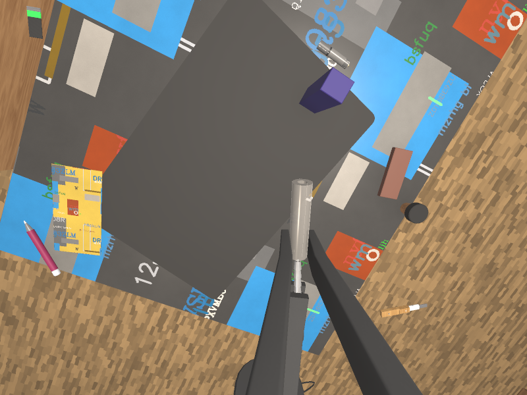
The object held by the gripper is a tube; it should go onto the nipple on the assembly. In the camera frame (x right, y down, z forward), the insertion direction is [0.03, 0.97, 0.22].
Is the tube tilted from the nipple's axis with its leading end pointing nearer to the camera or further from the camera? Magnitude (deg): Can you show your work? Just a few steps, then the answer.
If it were straight, the tube would be seen about 62° from end-on
It's seen about 54° from end-on
Its rear end leans 62 - 54 = 8° nearer to the camera, so its leading end points further from the camera
So: 8° further
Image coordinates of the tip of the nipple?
(297,260)
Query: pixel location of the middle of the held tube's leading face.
(297,255)
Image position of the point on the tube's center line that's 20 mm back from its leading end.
(299,222)
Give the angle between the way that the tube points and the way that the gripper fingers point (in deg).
90
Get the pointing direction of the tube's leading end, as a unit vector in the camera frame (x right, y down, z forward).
[0.00, 0.93, 0.37]
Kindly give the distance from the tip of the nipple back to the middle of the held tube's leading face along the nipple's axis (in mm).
3.0
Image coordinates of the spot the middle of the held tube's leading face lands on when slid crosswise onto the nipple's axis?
(297,255)
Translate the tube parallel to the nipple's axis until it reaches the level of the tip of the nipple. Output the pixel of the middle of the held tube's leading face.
(297,260)
